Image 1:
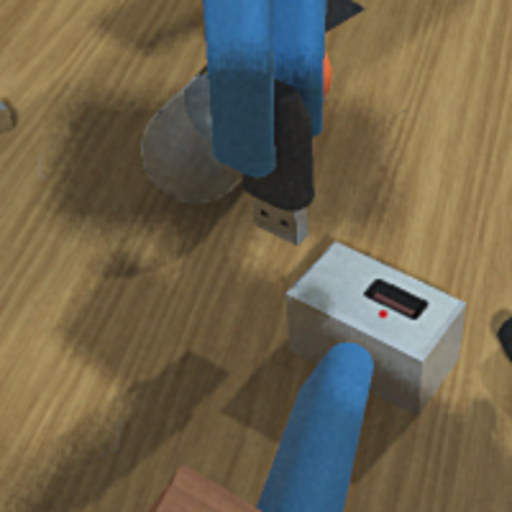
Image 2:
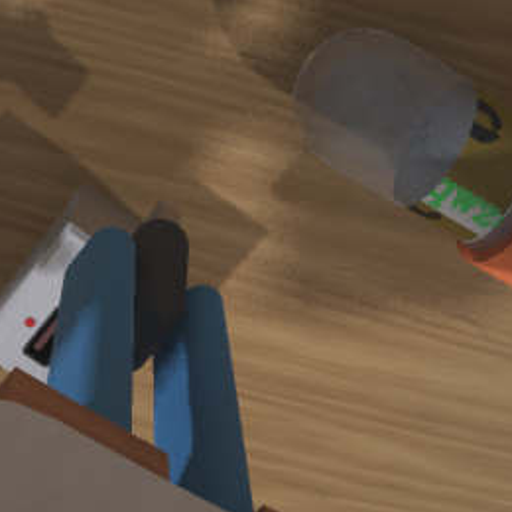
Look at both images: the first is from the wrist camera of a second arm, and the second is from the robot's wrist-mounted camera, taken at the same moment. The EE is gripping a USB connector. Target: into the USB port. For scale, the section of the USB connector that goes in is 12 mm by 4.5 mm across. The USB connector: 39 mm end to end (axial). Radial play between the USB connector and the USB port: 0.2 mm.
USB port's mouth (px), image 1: [396, 298]
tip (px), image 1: [281, 230]
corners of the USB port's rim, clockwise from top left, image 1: [377, 280], [426, 303], [414, 318], [365, 294]
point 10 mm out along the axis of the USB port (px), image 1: [397, 268]
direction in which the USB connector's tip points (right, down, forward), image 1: [-0.08, 0.66, 0.74]
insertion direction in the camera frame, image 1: [-0.08, 0.66, 0.74]
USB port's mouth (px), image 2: [52, 337]
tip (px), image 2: [151, 230]
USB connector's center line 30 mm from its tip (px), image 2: [138, 310]
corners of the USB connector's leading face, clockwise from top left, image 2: [161, 198], [182, 213], [141, 261], [121, 247]
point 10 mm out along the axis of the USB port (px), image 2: [44, 363]
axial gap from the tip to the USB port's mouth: 3 mm
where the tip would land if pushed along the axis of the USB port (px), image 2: [152, 224]
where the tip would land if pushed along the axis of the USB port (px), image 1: [282, 239]
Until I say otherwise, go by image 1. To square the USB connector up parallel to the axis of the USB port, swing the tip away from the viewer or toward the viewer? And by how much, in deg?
0 degrees
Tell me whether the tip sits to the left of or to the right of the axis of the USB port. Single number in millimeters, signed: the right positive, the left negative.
-25
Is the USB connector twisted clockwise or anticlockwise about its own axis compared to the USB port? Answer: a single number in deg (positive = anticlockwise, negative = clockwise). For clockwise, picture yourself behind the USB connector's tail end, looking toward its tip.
0
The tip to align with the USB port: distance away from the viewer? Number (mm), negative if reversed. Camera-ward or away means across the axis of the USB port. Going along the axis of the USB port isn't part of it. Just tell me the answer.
-19
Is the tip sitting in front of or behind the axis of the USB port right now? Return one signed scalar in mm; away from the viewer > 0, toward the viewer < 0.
19
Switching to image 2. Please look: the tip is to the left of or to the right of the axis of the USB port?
right
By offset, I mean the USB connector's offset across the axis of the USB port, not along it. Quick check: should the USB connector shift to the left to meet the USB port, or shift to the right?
It should shift to the left.
